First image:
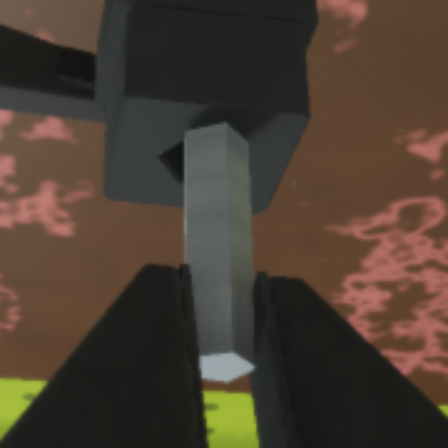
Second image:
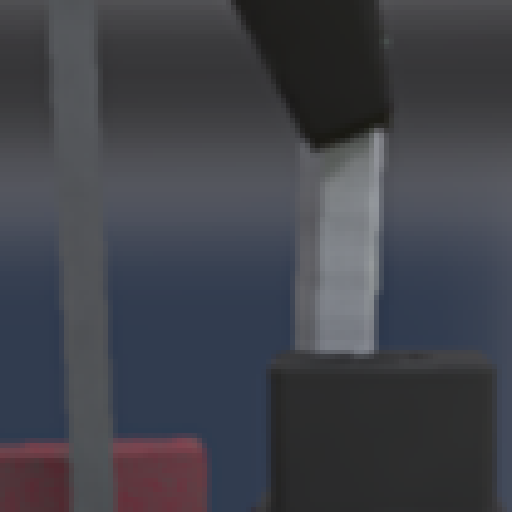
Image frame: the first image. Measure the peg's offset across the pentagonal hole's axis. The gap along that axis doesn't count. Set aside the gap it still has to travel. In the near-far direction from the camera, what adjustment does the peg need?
Move it farther from the camera.
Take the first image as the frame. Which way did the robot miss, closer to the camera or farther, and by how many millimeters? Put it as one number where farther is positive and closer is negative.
-3.7 mm
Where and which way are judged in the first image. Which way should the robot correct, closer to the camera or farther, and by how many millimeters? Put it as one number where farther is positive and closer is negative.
+3.7 mm
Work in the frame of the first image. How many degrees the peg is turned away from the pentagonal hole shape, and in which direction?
26° clockwise
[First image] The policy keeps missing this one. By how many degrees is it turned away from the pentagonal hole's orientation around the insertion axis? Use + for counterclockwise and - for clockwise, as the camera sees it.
-26°
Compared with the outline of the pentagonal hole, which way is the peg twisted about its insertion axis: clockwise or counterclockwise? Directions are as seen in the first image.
It's twisted clockwise.
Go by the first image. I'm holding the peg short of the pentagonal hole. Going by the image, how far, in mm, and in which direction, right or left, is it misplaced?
1.4 mm, right
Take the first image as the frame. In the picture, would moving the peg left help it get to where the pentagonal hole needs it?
Yes
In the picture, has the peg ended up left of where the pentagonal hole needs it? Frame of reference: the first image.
No
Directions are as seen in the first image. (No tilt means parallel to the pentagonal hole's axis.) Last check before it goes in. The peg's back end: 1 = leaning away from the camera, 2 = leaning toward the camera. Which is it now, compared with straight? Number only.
1
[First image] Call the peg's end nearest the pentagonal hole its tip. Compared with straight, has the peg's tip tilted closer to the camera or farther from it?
Closer to the camera.
